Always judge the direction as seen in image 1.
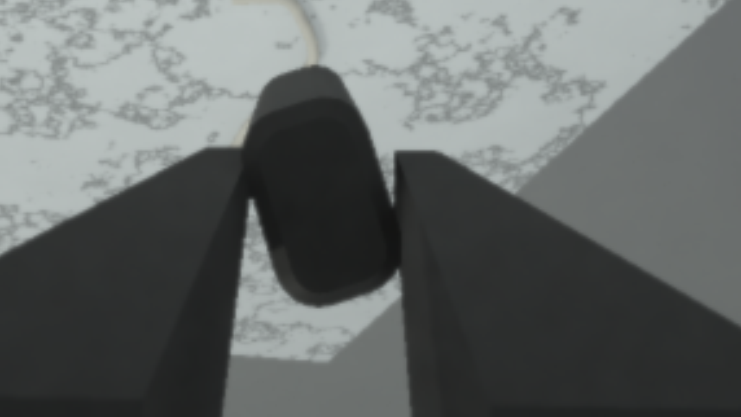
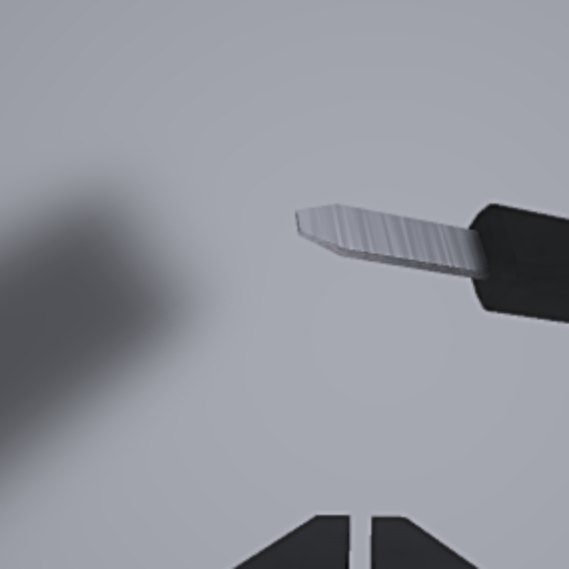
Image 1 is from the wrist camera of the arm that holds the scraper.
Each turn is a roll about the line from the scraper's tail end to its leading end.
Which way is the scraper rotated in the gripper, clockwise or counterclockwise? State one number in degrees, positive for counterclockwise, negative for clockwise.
+18.7

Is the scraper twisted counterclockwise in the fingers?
Yes
